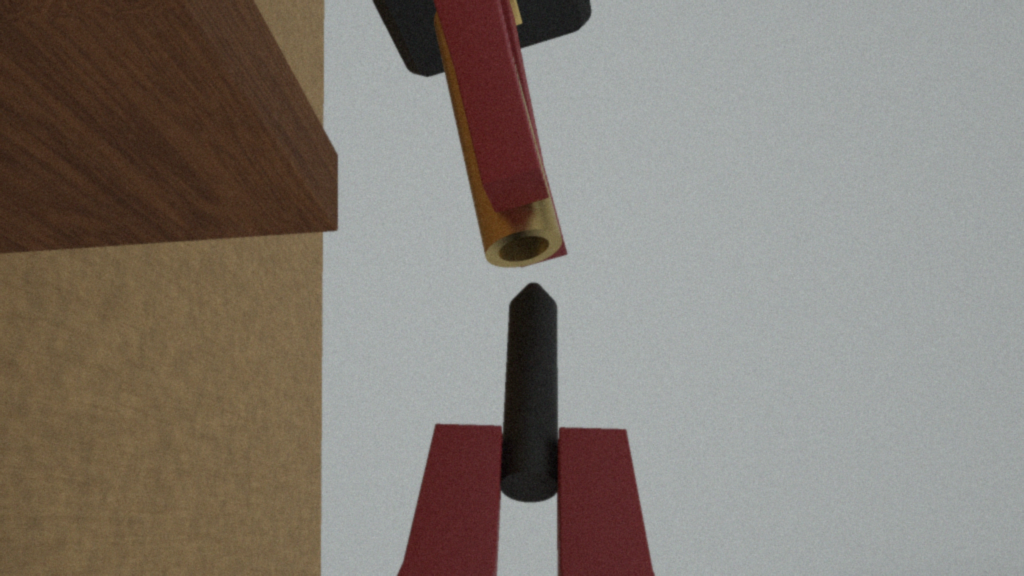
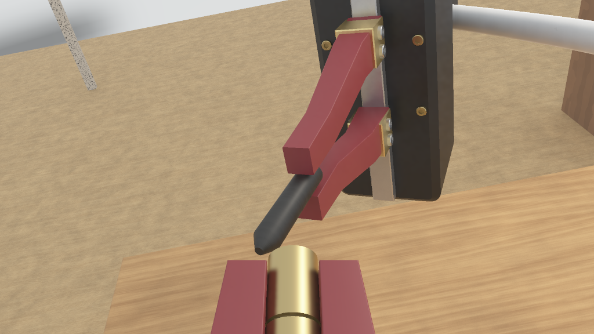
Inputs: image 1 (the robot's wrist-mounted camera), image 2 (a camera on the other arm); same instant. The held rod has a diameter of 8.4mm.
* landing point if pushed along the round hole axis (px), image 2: (258, 261)
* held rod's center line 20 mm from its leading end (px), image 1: (531, 376)
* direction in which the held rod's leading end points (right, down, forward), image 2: [-0.38, 0.52, -0.76]
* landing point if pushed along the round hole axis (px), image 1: (529, 271)
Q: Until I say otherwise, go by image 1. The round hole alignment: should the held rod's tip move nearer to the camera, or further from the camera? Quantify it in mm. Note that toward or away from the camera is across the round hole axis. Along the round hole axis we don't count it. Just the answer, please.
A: 9.2 mm nearer
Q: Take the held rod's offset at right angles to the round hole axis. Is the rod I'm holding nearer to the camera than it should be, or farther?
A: It's farther than it should be.
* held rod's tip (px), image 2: (259, 251)
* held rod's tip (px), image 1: (533, 287)
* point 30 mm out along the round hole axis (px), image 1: (565, 419)
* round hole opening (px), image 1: (523, 249)
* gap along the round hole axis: 3.3 mm
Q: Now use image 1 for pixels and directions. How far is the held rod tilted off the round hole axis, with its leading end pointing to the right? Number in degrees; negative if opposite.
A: 11
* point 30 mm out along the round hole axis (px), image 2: (292, 179)
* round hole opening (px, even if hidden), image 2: (292, 260)
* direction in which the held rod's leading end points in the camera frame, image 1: [0.04, -0.71, 0.70]
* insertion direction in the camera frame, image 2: [0.00, 0.69, -0.72]
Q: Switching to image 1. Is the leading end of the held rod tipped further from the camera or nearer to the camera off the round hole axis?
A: further
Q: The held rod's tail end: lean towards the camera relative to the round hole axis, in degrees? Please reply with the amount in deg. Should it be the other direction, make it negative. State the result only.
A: 22
